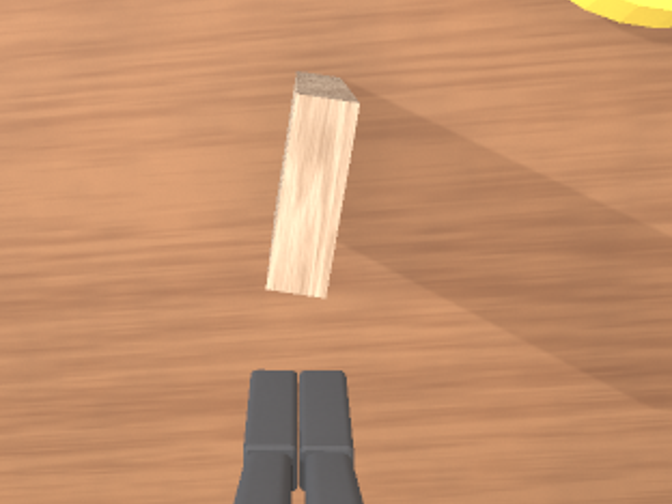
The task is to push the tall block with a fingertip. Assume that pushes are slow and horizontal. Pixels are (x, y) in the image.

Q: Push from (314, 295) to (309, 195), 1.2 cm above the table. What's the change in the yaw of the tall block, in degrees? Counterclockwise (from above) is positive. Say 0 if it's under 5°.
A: 0
